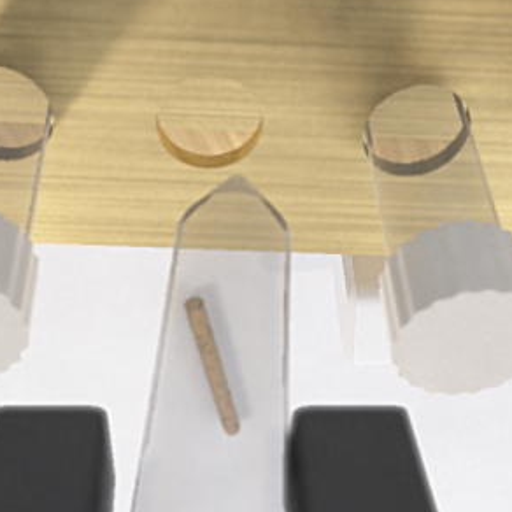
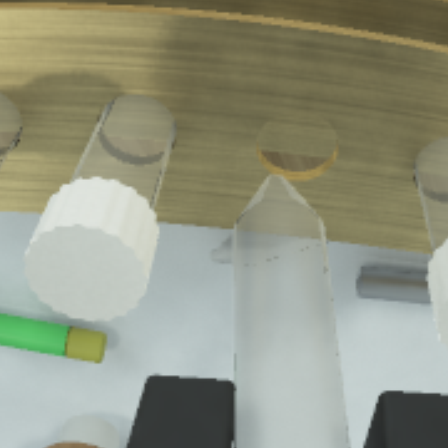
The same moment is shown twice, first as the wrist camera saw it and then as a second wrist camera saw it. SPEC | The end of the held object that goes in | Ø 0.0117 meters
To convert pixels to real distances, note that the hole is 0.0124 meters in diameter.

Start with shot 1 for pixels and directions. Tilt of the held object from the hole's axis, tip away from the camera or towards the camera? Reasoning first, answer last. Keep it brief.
If it were straight, the held object would be seen about 38° from end-on
It's seen about 31° from end-on
Its rear end leans 38 - 31 = 7° towards the camera, so its tip points away from the camera
So: away

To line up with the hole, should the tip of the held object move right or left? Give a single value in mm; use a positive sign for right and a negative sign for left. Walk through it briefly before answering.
Tip at (237, 186), hole at (209, 124)
Gap along the axis ≈ 11.0 mm
Pushed straight in, it lands at (235, 126)
Its miss has a component of 25.4 px right
Scale that way ≈ 8.58 px/mm
Offset = 25.4 / 8.58 = 3.0 mm
So: -3.0

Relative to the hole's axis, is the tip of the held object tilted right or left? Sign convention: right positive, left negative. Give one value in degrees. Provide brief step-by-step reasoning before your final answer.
Tip at (237, 186)
30 mm back along its center line: (221, 374)
If it were straight, that would be at (246, 400)
The difference has a component of 23.9 px left
At about 11.47 px/mm, that's 23.9 / 11.47 = 2.1 mm
Its rear end leans asin(2.1 / 30) = 4° that way, so its tip points right
So: 4

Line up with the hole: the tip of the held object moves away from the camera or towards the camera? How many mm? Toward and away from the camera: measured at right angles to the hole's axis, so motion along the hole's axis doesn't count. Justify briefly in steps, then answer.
Shot 1: tip at (237, 186), hole at (209, 124)
Shot 2: tip at (275, 182), hole at (297, 146)
Let g be the gap along the axis, d the offset away from shot 1's camera, and s the offset to the right in shot 1
s ≈ 3.0 mm
In shot 1 it looks 6.5 mm out along the axis: 0.56 g + 0.83 d - 0.02 s = 6.5
In shot 2 it looks 5.0 mm out along the axis: 0.5 g - 0.87 d - 0.04 s = 5.0
Solving: g = 11.0 mm, d = 0.5 mm
So: towards, 0.5 mm
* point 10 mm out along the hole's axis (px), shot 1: (210, 178)
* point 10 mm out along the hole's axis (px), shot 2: (296, 182)
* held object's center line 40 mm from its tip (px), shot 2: (291, 437)
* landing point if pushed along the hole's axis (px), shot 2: (277, 143)
